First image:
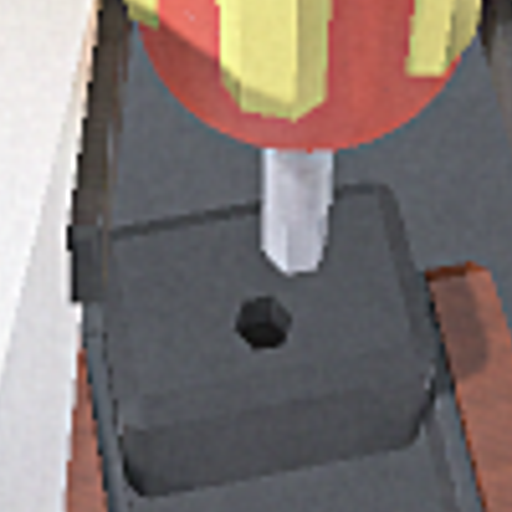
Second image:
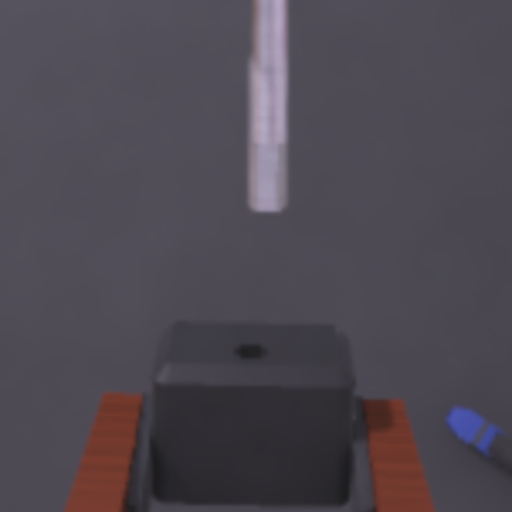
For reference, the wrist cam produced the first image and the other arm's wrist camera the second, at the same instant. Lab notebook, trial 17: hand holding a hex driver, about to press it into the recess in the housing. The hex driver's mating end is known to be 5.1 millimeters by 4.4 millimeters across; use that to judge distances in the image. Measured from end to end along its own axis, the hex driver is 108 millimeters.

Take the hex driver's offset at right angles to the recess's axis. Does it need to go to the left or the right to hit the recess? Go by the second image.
left

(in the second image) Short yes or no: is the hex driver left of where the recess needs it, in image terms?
No

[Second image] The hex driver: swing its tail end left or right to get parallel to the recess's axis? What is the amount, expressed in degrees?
Right, 1°

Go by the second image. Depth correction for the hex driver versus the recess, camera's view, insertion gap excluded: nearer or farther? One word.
farther

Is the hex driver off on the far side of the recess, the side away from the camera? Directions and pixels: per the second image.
No

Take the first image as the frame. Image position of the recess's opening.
(263, 322)

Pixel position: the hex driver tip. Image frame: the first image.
(295, 246)

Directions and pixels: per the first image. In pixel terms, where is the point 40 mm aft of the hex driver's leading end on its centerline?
(302, 9)

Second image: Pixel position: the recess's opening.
(251, 351)

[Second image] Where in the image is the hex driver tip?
(267, 208)

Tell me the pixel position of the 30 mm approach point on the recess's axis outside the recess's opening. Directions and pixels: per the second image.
(255, 156)

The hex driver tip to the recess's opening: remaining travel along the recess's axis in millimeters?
23 mm

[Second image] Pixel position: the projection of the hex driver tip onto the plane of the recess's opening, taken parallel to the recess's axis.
(263, 361)

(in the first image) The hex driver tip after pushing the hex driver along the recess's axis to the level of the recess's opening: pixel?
(290, 353)
